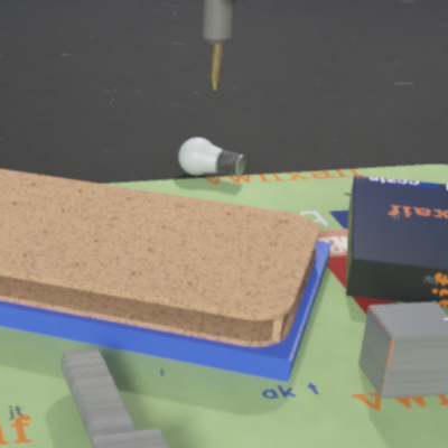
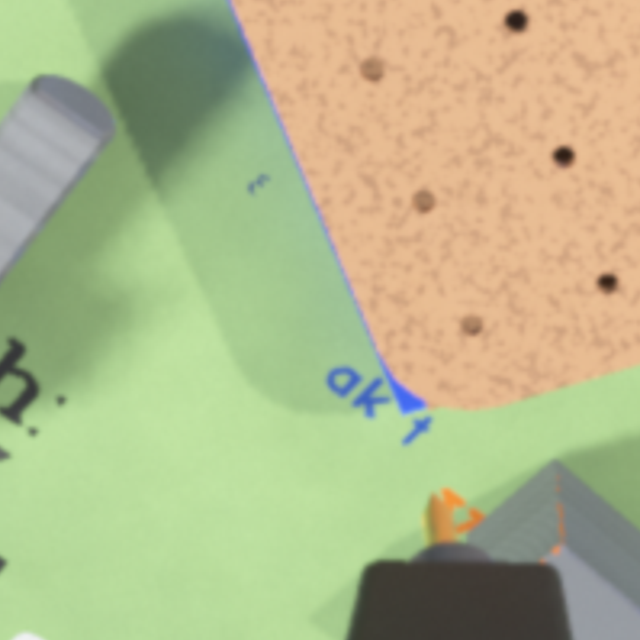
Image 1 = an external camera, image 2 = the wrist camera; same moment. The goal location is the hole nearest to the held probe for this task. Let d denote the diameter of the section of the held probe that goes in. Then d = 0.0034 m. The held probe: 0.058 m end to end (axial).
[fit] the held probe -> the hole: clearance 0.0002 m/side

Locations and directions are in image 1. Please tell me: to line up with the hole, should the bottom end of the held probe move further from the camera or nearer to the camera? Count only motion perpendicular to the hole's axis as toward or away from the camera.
Nearer
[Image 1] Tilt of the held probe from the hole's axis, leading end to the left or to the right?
Right
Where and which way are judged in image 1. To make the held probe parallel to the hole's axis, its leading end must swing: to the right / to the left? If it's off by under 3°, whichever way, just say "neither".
neither
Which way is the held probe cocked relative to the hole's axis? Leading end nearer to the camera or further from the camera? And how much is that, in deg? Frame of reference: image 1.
Nearer, 9°
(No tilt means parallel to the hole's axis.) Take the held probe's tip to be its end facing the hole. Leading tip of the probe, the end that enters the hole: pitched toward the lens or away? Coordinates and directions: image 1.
Toward the lens
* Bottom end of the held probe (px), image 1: (215, 90)
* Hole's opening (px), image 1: (193, 283)
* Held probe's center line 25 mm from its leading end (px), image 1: (218, 17)
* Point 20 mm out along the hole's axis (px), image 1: (197, 236)
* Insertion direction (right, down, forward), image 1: [0.00, 0.86, 0.52]
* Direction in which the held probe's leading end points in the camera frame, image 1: [0.00, 0.93, 0.38]
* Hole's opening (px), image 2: (423, 201)
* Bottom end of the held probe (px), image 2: (433, 494)
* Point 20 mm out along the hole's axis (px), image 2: (418, 260)
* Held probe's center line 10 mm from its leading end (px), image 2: (441, 543)
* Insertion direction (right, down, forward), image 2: [-0.01, -0.37, 0.93]
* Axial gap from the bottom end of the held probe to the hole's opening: 75.5 mm
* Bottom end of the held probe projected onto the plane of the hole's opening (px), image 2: (448, 202)
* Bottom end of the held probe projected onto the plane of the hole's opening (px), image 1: (199, 280)
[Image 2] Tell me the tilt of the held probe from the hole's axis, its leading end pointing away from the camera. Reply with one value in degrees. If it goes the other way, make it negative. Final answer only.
7
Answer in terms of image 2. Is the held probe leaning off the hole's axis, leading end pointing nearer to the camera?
No
